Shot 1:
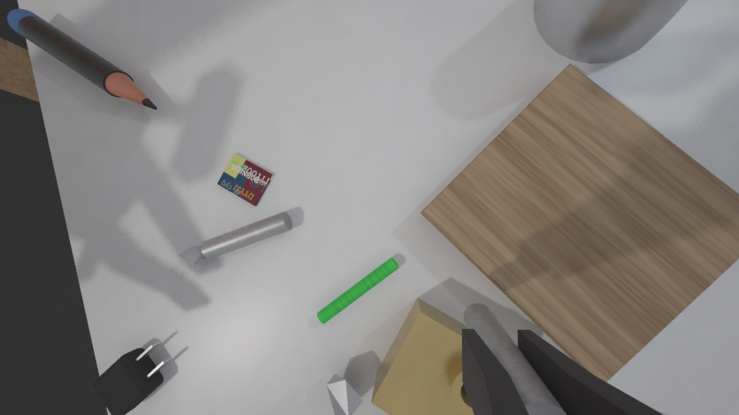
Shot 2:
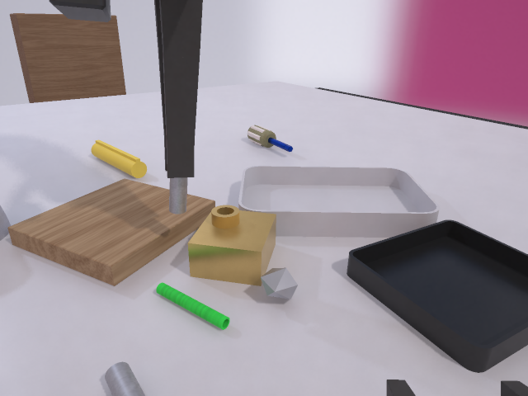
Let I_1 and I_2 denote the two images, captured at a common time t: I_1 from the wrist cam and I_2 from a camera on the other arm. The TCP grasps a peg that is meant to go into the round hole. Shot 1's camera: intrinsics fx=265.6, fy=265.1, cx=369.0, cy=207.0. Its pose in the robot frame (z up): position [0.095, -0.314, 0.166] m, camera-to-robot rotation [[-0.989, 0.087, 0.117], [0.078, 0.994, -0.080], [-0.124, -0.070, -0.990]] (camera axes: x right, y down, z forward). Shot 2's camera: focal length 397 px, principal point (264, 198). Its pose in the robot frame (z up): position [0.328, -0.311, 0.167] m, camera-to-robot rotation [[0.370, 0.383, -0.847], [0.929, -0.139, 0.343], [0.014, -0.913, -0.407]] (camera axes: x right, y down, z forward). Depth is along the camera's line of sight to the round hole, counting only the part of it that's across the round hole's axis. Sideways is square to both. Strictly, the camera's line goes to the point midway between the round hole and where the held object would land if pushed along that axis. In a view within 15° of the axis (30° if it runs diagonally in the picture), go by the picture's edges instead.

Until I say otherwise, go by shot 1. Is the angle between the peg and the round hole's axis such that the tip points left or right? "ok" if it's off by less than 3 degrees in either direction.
Right

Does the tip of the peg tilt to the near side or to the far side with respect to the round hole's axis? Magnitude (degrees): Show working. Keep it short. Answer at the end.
If it were straight, the peg would be seen about 22° from end-on
It's seen about 27° from end-on
Its back end leans 27 - 22 = 5° to the far side, so its tip points to the near side
Final answer: 5 degrees to the near side

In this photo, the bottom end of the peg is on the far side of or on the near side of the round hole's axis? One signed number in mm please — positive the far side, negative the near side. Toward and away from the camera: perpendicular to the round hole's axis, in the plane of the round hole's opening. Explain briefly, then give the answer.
Shot 1: tip at (478, 317), round hole at (475, 393)
Shot 2: tip at (177, 210), round hole at (225, 210)
Let g be the gap along the axis, d the offset away from shot 1's camera, and s the offset to the right in shot 1
s ≈ 17.7 mm
In shot 1 it looks -24.4 mm out along the axis: 0.53 g + 0.84 d - 0.09 s = -24.4
In shot 2 it looks 1.5 mm out along the axis: 0.9 g + 0.28 d + 0.33 s = 1.5
Solving: g = 4.5 mm, d = -30.0 mm
Final answer: -30.0
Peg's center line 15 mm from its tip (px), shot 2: (178, 191)
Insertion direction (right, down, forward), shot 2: [-0.01, 0.91, 0.41]
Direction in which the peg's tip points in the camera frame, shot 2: [-0.12, 0.91, 0.40]
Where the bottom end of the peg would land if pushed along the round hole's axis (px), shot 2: (178, 216)
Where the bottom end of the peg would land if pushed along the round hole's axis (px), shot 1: (475, 313)
